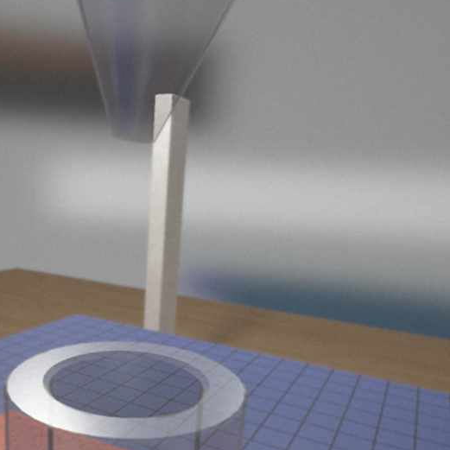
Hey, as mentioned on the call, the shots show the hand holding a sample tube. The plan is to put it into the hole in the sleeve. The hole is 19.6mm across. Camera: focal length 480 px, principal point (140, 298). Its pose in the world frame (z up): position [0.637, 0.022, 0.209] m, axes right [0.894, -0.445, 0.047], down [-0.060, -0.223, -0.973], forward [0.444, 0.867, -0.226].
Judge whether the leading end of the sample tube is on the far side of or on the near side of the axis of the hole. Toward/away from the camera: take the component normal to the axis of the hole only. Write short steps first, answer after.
Tip at (134, 139), hole at (126, 378)
Gap along the axis ≈ 28.7 mm
Pushed straight in, it lands at (123, 383)
Its miss has a component of 5.2 px to the near side
Scale that way ≈ 3.21 px/mm
Offset = 5.2 / 3.21 = 1.6 mm
Answer: Near side
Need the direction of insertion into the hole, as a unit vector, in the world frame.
[0.00, 0.01, -1.00]
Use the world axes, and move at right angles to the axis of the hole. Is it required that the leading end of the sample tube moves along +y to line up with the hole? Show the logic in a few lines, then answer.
Move right ≈ 0.4 mm, along [0.90, -0.43, 0.00]
Move to the far side ≈ 1.6 mm, along [0.43, 0.90, 0.01]
y: 0.4 × -0.43 + 1.6 × 0.9 = 1.3 mm
Answer: Yes
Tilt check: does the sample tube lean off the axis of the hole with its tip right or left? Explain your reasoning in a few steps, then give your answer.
Tip at (134, 139)
10 mm back along its center line: (146, 40)
If it were straight, that would be at (138, 39)
The difference has a component of 8.4 px right
At about 9.53 px/mm, that's 8.4 / 9.53 = 0.9 mm
Its rear end leans asin(0.9 / 10) = 5° that way, so its tip points left
Answer: Left
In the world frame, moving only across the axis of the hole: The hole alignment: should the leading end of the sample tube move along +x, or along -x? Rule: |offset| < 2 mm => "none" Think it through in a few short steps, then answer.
Move right ≈ 0.4 mm, along [0.90, -0.43, 0.00]
Move to the far side ≈ 1.6 mm, along [0.43, 0.90, 0.01]
x: 0.4 × 0.9 + 1.6 × 0.43 = 1.0 mm
Answer: none
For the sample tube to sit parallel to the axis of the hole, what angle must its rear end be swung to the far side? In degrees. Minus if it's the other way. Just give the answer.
-2
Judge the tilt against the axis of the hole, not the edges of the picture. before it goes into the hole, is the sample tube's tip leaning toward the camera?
yes
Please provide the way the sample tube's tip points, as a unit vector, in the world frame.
[-0.09, 0.02, -1.00]
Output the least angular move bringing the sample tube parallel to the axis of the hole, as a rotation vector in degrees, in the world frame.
[0, -5, 0]
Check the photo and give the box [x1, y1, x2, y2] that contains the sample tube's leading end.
[113, 135, 154, 143]
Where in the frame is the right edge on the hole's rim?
(203, 381)
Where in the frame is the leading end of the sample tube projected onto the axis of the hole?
(137, 140)
